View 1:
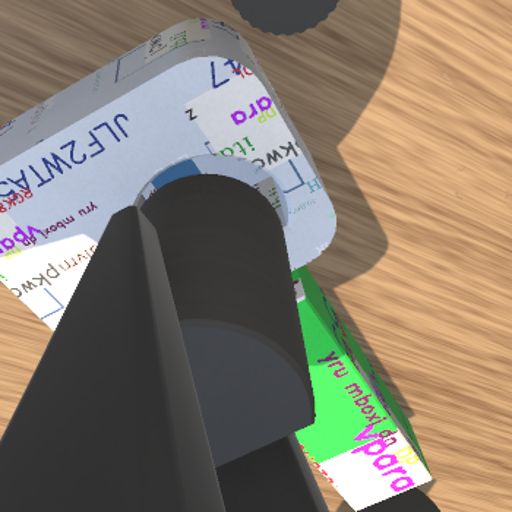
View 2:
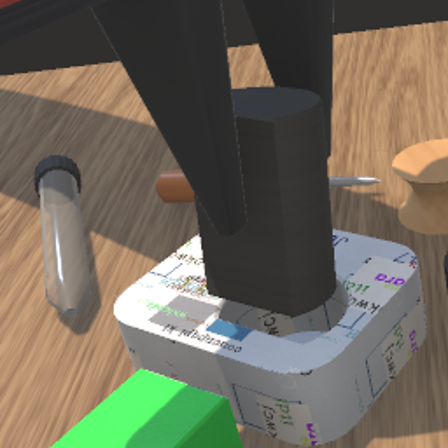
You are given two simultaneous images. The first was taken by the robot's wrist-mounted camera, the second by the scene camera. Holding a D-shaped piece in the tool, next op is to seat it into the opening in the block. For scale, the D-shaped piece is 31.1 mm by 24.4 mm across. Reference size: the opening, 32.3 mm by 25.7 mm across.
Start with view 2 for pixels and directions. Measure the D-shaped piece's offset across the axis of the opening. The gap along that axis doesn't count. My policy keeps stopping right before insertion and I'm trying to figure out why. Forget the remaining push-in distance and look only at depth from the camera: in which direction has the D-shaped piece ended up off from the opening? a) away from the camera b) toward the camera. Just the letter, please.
a
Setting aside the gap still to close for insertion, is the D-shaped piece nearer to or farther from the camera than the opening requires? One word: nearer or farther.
farther
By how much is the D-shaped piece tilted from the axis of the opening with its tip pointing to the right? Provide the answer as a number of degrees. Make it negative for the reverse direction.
-7
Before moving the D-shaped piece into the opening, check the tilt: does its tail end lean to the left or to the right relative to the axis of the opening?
Right
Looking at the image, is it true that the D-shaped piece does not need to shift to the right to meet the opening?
No
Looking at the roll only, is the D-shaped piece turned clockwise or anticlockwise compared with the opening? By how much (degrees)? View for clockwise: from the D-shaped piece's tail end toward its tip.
1° anticlockwise
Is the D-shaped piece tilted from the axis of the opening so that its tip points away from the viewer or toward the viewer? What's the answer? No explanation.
Toward
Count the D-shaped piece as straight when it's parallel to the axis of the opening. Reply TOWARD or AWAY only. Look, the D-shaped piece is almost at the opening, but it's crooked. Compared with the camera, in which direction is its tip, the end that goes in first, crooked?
TOWARD
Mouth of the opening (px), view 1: [212, 225]
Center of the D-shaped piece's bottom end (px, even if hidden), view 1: [207, 243]
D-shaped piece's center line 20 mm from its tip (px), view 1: [204, 300]
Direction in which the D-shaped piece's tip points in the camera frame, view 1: [-0.01, -0.37, 0.93]
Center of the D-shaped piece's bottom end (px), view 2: [272, 291]
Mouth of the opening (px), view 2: [283, 305]
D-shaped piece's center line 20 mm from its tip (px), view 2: [264, 215]
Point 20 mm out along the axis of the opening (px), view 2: [266, 237]
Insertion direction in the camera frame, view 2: [0.11, 0.85, 0.51]
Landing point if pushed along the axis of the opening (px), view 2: [276, 305]
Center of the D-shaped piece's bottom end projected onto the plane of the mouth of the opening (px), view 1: [206, 230]
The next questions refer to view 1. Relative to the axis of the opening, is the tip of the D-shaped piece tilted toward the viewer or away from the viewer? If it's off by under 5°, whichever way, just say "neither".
Away
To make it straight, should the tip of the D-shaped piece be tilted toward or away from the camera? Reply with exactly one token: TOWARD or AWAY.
TOWARD
